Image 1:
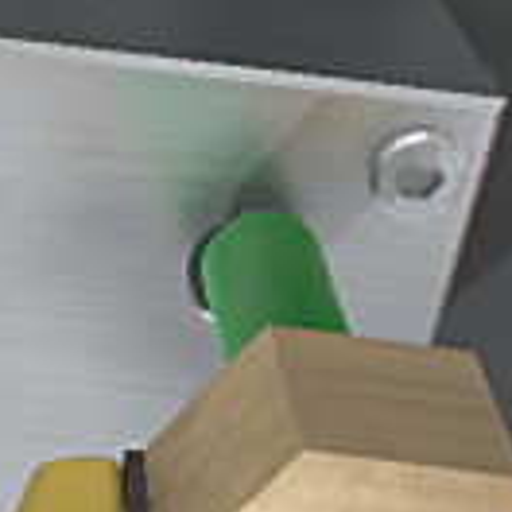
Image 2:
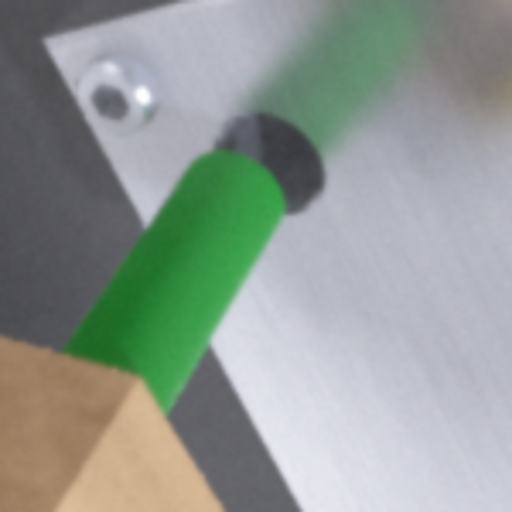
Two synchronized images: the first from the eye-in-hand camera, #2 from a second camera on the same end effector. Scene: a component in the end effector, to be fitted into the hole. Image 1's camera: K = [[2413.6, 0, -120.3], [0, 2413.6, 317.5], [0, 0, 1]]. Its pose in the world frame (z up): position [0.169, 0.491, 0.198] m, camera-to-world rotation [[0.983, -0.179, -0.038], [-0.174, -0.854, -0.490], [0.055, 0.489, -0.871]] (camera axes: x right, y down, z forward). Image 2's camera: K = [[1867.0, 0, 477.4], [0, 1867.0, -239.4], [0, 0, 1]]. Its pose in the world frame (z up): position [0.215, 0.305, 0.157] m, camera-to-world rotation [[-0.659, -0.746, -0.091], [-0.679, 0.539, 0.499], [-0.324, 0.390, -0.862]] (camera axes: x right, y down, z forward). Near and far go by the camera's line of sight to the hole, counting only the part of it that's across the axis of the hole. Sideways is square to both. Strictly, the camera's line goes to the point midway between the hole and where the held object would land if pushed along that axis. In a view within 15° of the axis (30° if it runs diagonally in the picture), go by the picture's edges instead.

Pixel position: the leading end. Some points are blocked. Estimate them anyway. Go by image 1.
(260, 260)
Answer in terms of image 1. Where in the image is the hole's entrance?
(252, 271)
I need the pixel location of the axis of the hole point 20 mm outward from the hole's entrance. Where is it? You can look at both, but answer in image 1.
(312, 419)
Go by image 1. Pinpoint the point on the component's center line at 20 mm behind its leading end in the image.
(304, 410)
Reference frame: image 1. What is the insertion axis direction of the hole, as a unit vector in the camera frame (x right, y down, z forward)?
[-0.05, -0.49, 0.87]
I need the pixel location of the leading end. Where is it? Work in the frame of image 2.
(238, 188)
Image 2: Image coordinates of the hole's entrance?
(269, 164)
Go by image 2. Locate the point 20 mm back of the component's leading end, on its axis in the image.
(121, 371)
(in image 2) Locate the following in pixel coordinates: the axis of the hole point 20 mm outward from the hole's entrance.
(147, 330)
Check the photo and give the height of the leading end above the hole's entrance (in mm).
2.2
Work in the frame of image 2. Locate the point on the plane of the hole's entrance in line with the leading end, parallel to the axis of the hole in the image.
(250, 172)
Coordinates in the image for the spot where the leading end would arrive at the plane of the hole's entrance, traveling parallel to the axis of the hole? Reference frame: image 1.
(254, 245)
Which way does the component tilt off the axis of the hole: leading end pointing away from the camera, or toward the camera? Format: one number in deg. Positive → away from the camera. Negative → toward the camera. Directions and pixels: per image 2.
-1
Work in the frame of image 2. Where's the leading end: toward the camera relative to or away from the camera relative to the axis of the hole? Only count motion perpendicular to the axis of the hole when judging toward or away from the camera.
away
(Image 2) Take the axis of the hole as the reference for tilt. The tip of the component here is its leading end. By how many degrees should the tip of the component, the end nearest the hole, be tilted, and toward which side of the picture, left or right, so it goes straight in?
3° to the right
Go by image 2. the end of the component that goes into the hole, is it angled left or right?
left
